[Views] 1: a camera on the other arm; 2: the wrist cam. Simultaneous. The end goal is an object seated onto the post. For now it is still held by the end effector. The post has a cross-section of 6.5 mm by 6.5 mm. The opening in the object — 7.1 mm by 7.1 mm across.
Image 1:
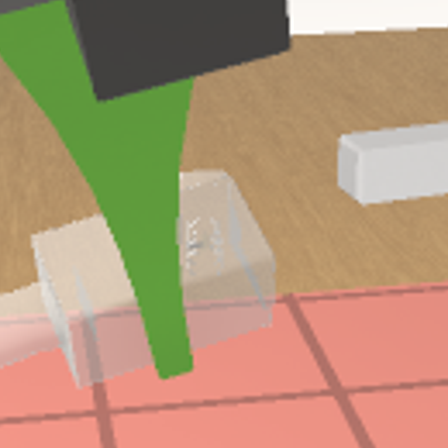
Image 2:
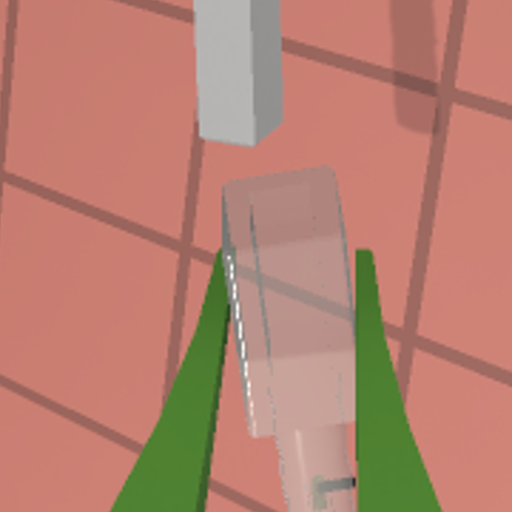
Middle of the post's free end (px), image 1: (347, 170)
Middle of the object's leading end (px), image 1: (252, 250)
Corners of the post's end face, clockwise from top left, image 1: (338, 140), (357, 153), (356, 199), (337, 185)
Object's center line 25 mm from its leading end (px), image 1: (47, 315)
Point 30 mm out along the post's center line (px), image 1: (96, 201)
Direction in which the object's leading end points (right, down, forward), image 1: [0.93, -0.31, 0.19]
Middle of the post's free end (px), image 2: (242, 133)
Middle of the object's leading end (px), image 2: (280, 206)
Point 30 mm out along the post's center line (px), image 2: (251, 403)
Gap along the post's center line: 12 mm
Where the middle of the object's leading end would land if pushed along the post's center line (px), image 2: (277, 105)
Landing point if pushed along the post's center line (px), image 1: (345, 237)
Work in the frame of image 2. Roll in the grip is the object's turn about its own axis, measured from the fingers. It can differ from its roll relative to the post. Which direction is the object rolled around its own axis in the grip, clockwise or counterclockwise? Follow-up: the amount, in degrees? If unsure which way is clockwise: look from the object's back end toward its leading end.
Clockwise, 6°
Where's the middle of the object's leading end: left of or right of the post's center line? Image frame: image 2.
Right
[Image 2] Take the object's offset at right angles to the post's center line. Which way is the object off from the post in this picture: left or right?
right
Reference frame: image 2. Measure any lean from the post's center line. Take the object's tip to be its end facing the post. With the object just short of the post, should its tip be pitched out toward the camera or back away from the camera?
Back away from the camera
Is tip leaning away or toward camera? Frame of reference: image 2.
toward
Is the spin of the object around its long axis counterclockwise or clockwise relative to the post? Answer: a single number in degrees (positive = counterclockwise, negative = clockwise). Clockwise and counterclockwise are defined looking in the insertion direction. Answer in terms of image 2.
-29
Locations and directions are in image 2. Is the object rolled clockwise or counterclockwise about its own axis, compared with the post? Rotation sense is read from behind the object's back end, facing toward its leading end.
Clockwise
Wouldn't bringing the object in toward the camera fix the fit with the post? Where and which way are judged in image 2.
Yes
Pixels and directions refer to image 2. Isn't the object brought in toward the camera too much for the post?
No
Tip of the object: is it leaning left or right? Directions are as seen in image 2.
Left.
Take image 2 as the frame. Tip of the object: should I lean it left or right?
Right.
